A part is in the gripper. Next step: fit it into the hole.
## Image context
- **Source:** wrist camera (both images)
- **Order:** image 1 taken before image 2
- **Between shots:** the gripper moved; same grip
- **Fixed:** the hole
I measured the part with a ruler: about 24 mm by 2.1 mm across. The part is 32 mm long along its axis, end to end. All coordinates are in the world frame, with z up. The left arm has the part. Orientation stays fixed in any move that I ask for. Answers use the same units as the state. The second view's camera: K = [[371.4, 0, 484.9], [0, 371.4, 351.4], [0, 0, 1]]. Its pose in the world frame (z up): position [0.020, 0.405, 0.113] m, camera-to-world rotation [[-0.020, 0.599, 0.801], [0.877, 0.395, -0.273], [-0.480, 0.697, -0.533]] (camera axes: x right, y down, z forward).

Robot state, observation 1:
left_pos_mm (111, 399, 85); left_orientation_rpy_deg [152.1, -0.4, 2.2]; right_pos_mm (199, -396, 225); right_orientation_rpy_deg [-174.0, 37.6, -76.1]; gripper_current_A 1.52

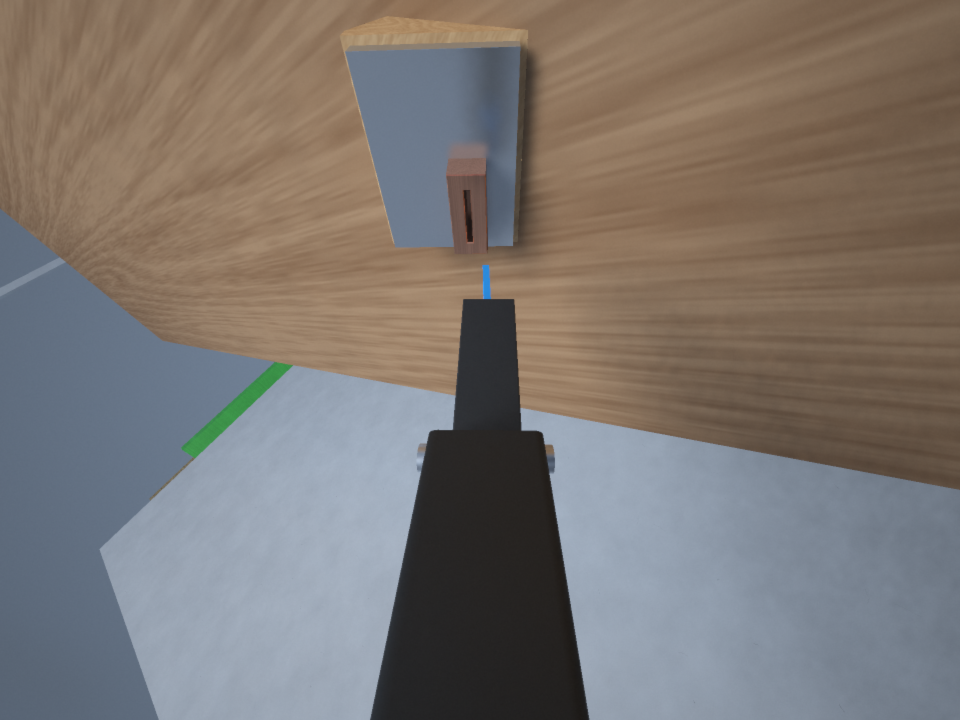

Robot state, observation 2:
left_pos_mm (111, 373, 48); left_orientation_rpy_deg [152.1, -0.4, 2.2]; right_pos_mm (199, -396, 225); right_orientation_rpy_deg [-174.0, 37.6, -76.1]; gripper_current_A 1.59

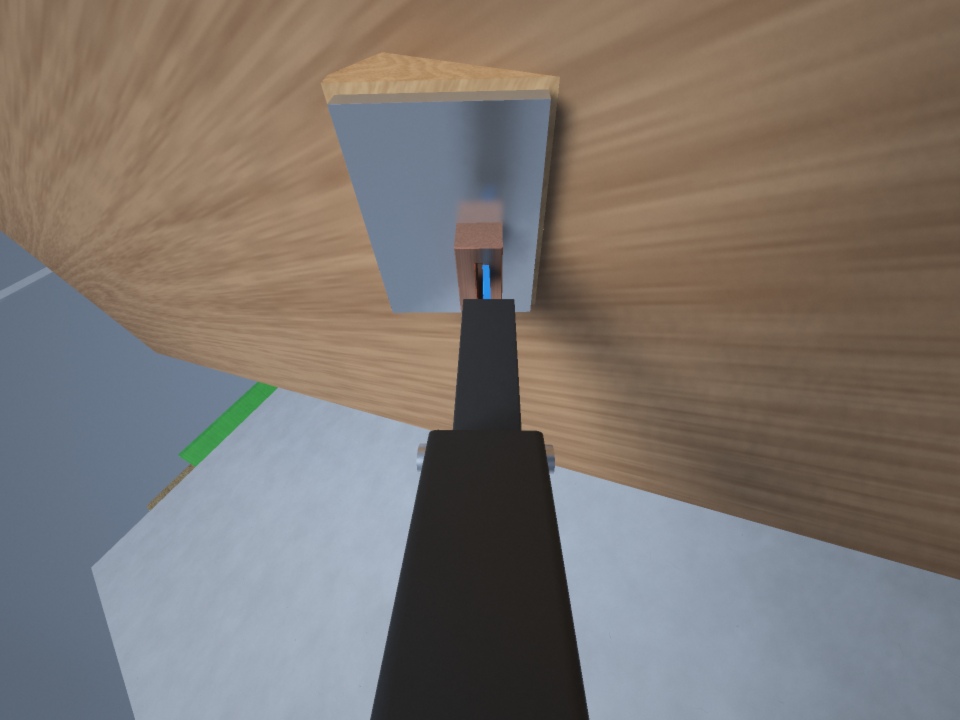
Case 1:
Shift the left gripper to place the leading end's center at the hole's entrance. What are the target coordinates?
(111, 371, 48)
